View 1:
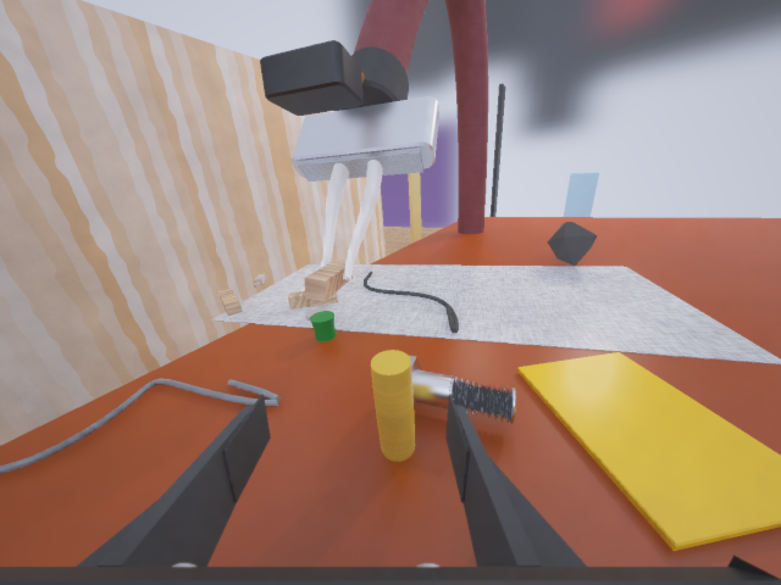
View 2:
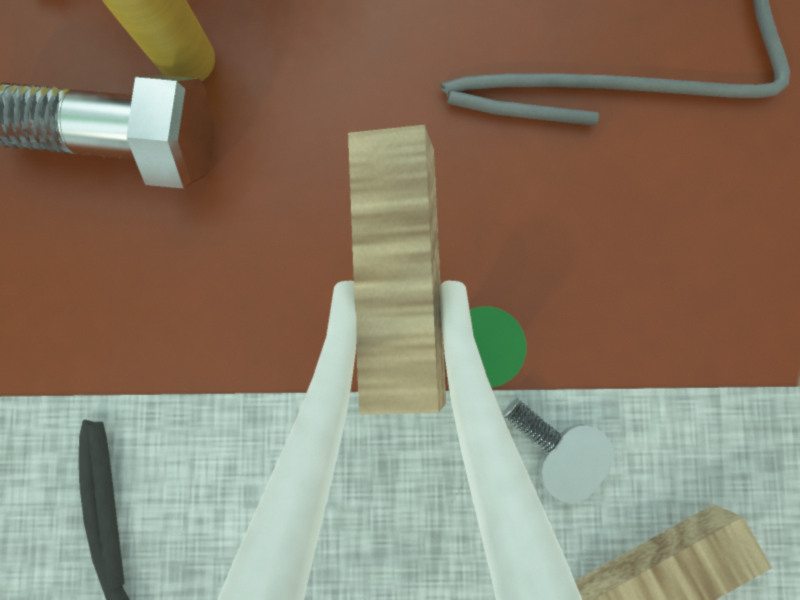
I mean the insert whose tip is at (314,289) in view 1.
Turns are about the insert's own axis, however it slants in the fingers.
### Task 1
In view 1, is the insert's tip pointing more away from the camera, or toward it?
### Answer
Toward
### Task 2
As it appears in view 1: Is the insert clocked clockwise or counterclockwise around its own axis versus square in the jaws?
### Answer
Clockwise
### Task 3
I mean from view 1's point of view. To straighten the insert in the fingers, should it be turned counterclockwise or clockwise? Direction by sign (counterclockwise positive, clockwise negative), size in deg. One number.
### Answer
10
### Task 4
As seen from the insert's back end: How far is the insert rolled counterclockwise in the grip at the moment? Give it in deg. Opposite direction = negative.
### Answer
10
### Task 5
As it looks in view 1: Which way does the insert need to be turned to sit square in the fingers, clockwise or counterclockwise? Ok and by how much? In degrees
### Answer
Counterclockwise, 10 deg
